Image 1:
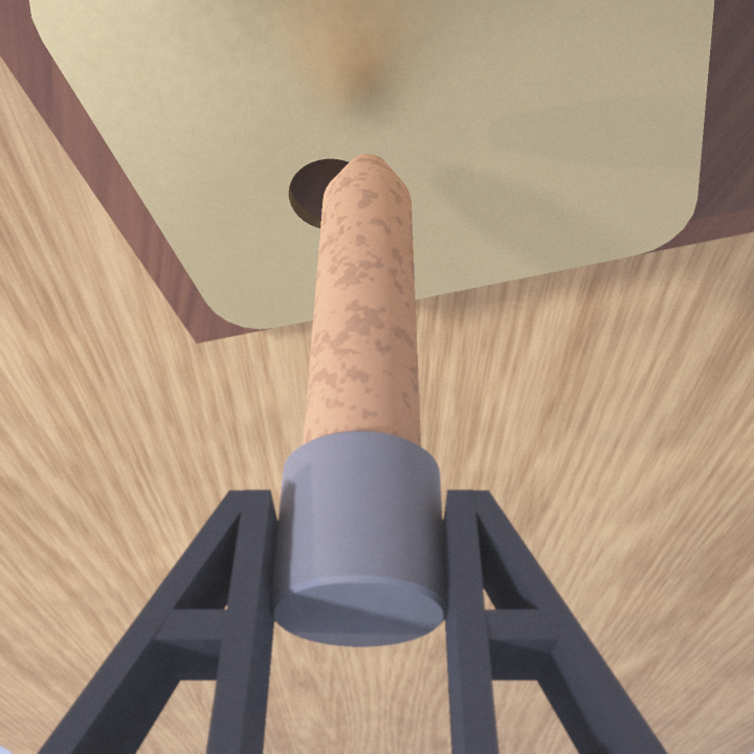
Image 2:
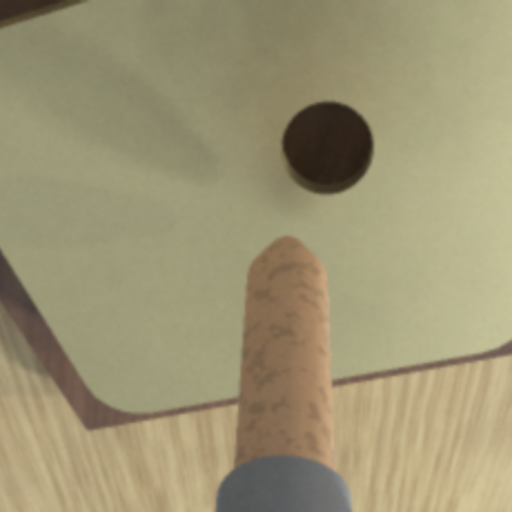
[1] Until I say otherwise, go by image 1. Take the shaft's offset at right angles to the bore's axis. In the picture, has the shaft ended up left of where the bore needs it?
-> No

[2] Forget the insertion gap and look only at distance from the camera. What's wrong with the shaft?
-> Too close to the camera.
